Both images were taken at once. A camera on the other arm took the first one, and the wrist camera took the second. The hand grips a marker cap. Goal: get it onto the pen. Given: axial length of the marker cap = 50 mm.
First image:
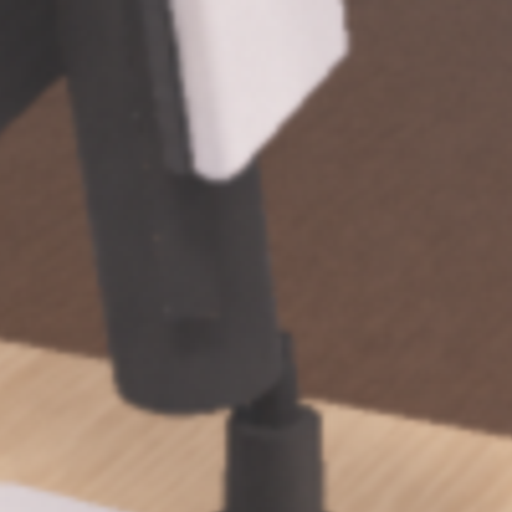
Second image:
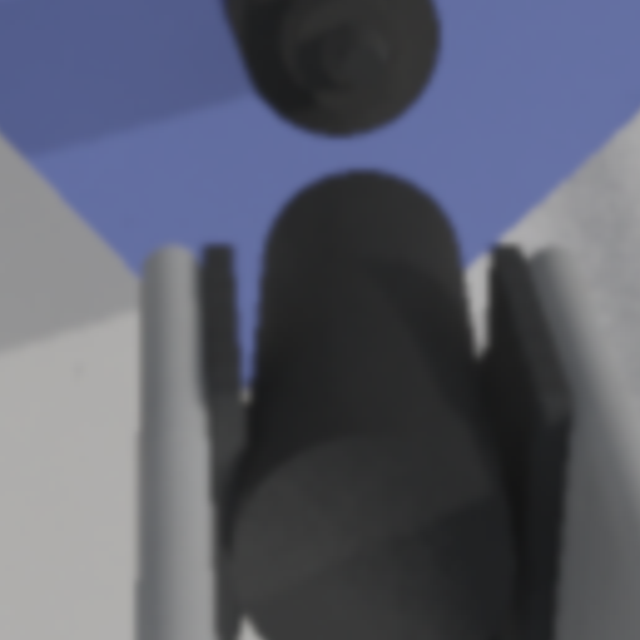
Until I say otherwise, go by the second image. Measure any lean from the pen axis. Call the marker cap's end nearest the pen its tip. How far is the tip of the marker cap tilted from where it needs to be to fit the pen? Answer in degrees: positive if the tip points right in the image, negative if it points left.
+4°
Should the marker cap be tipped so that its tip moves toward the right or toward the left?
Its tip should move toward the left.
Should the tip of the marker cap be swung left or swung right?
It should be swung left.
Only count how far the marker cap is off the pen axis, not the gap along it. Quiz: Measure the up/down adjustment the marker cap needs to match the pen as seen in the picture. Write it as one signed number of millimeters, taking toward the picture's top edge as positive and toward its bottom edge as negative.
+14.2 mm
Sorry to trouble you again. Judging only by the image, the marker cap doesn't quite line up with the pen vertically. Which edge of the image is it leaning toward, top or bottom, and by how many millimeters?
Bottom, 14.2 mm
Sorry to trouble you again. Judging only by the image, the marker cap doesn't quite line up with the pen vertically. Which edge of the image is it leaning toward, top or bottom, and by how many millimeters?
Bottom, 14.2 mm
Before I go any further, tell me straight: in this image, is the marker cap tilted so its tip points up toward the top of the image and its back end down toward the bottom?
Yes
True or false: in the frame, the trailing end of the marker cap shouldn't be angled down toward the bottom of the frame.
True
